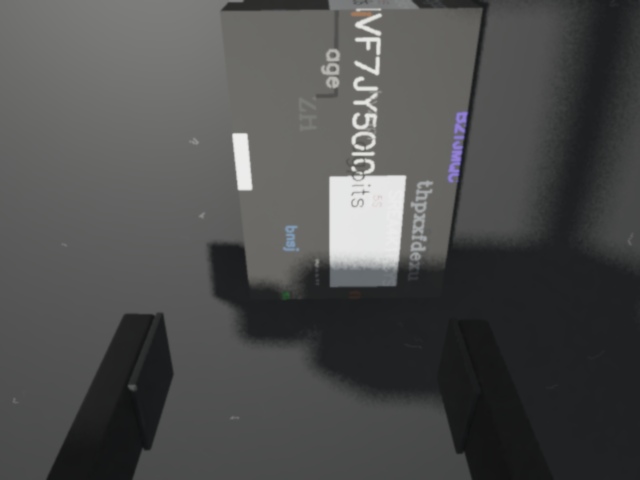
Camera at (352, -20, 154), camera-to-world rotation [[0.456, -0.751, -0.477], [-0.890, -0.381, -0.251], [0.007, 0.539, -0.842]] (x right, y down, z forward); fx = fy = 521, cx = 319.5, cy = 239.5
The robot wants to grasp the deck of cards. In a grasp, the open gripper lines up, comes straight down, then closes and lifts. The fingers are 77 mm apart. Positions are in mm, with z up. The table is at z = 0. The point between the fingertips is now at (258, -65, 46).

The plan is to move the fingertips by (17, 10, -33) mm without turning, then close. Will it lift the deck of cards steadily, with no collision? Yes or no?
No
